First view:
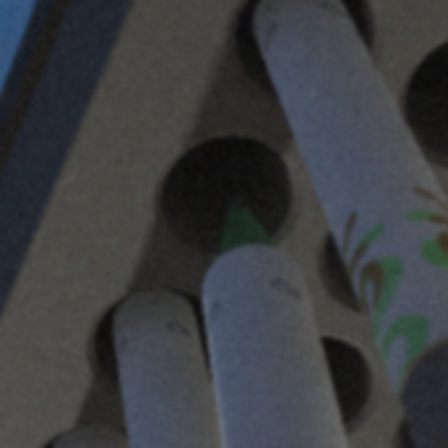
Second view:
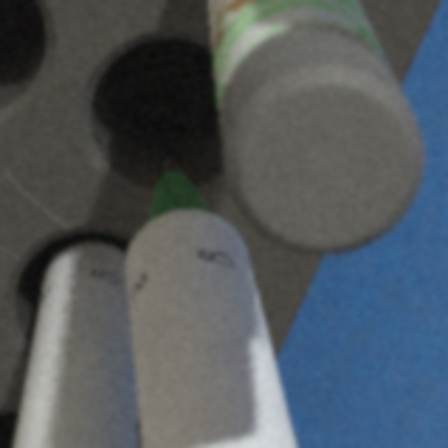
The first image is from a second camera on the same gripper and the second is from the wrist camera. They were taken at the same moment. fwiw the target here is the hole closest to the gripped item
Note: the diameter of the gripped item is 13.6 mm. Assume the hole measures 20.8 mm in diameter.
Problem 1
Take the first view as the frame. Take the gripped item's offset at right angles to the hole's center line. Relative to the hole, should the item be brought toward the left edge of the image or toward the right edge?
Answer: It should be brought toward the left edge.

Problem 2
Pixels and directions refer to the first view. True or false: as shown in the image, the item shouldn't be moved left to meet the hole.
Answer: False

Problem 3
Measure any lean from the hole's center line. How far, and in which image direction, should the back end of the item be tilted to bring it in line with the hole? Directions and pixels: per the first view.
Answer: 2.2° to the right

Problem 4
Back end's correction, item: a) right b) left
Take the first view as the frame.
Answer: a

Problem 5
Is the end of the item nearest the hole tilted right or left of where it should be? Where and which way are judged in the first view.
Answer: right

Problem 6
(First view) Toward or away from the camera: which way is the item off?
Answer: Toward the camera

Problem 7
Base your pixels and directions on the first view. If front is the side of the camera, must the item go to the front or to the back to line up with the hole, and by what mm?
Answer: To the back, 3.5 mm.

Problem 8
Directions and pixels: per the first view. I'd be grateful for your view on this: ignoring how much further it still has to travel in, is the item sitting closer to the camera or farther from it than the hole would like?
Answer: closer

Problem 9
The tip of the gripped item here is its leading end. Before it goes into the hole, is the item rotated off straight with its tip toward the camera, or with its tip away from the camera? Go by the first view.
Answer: It's rotated with its tip away from the camera.

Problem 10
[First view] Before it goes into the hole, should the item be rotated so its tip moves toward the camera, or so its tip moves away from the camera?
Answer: It should be rotated so its tip moves toward the camera.

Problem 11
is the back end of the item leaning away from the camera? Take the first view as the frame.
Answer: no
